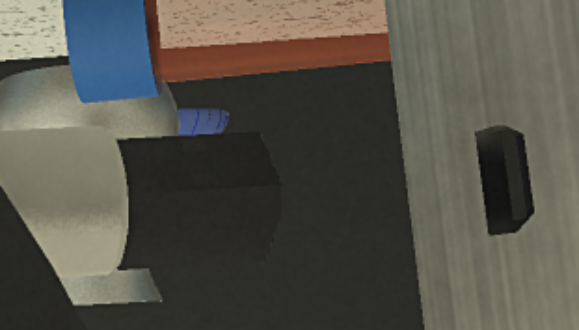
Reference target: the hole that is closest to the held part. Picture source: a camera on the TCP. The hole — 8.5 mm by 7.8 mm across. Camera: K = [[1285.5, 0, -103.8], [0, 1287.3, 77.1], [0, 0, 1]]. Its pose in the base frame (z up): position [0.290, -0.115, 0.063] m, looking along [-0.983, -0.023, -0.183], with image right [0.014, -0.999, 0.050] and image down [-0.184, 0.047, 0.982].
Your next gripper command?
Swing the held part's rear end 4 deg further from the camera, pivoting on its leading end. Turn it 36 deg clockwise, as seen from its rear end. Move the held part 0.9 mm further from the camera. Then slide it straight in.
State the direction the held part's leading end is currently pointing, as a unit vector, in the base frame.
[-0.06, -1.00, -0.01]
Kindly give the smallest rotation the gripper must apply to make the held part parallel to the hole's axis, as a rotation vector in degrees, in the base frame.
[-1, 0, 4]
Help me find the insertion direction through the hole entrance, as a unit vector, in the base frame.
[0.00, -1.00, 0.00]
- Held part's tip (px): (262, 190)
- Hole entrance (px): (504, 178)
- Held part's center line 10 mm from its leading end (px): (135, 197)
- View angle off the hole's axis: 64 deg
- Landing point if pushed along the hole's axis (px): (510, 177)
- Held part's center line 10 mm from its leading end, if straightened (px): (133, 196)
